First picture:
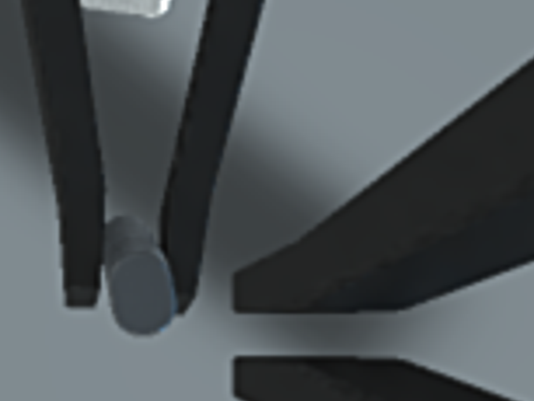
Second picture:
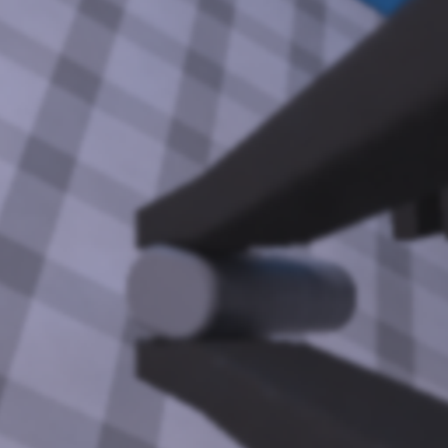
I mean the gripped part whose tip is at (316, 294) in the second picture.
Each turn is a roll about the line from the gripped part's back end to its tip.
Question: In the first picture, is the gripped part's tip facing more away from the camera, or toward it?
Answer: Toward
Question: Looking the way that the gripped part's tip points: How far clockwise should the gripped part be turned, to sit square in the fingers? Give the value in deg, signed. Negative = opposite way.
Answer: -15.1
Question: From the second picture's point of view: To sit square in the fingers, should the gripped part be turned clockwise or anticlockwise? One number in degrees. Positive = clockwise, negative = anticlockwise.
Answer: -15.1
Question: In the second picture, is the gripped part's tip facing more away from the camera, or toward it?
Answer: Away
